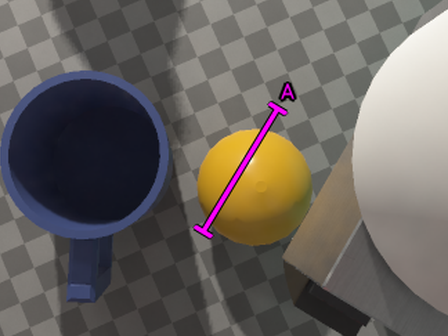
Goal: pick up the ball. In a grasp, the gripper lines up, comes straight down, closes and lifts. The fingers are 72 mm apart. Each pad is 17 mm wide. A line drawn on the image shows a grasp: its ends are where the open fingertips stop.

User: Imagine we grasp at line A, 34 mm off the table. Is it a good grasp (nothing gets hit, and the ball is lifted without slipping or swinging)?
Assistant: Yes
